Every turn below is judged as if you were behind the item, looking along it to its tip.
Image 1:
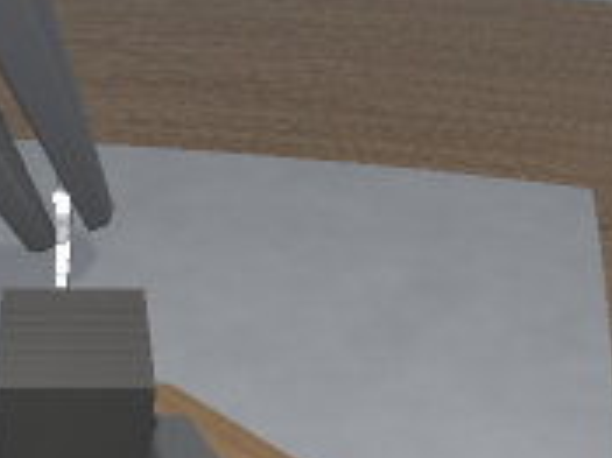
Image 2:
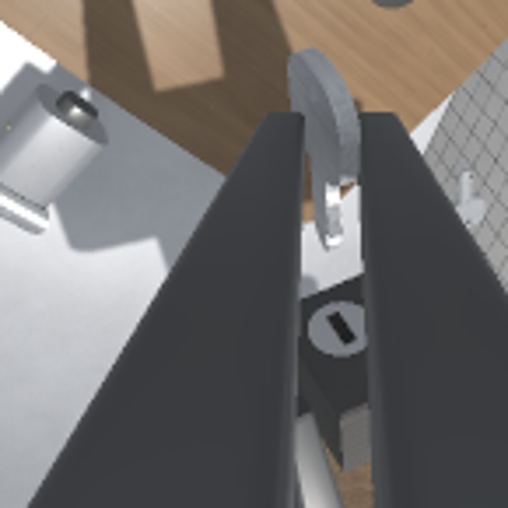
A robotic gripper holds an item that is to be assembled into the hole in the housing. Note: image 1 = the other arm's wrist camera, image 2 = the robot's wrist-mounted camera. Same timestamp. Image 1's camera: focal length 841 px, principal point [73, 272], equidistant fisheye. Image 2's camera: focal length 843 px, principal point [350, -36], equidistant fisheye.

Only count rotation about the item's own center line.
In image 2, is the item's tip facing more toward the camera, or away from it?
Away

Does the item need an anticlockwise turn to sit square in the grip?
No
